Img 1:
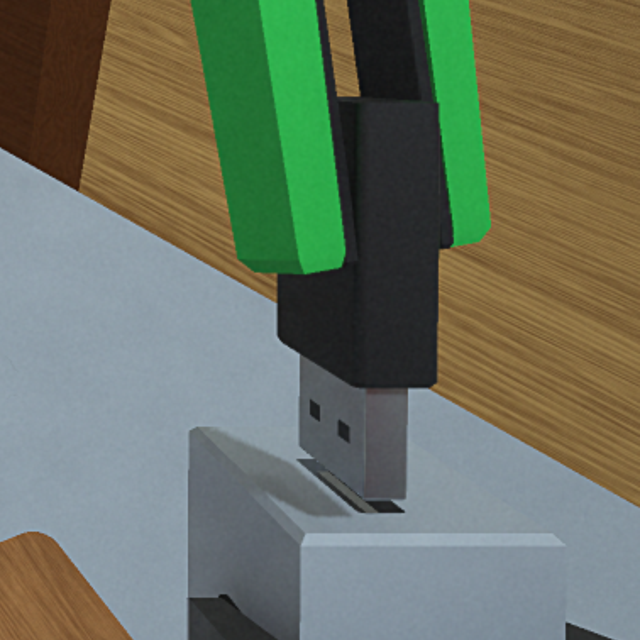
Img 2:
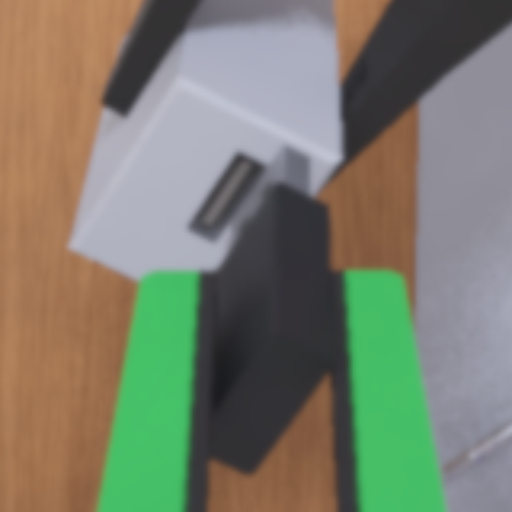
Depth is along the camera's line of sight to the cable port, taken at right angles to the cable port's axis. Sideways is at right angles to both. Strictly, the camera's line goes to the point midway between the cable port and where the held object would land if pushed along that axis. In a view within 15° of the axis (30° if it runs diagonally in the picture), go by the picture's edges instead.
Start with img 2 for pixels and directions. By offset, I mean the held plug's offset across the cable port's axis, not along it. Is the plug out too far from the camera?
No
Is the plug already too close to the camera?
Yes
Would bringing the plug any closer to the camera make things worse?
Yes
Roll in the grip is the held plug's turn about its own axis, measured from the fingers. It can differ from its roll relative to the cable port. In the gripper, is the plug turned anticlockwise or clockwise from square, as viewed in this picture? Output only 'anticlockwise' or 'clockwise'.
clockwise
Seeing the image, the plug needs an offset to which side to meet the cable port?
The left
